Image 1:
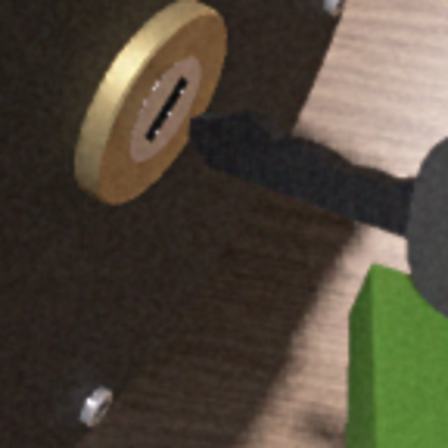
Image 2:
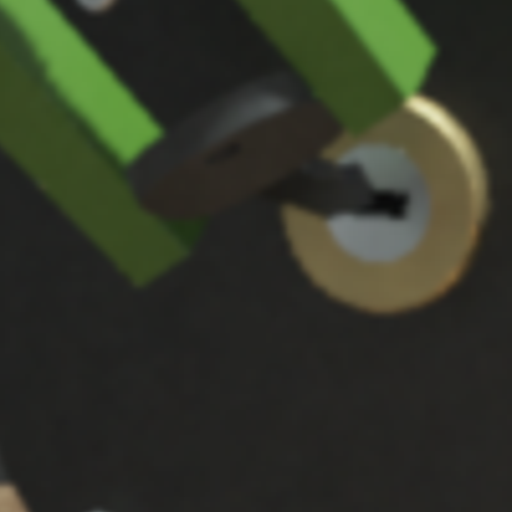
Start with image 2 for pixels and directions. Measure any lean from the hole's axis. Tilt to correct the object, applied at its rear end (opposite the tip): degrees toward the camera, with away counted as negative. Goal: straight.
-10°
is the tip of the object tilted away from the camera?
yes
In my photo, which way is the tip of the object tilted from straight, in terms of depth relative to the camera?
Away from the camera
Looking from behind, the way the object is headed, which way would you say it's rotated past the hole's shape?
Counterclockwise.
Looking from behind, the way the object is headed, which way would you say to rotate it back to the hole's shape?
Clockwise.
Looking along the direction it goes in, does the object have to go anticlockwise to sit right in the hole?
No
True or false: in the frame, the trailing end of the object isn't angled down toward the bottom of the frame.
True
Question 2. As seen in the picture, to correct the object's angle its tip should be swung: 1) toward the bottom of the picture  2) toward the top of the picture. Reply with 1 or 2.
2
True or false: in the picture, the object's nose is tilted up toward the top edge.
False
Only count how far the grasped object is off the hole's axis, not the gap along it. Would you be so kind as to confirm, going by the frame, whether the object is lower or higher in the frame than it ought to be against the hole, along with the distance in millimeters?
Higher, 1 mm
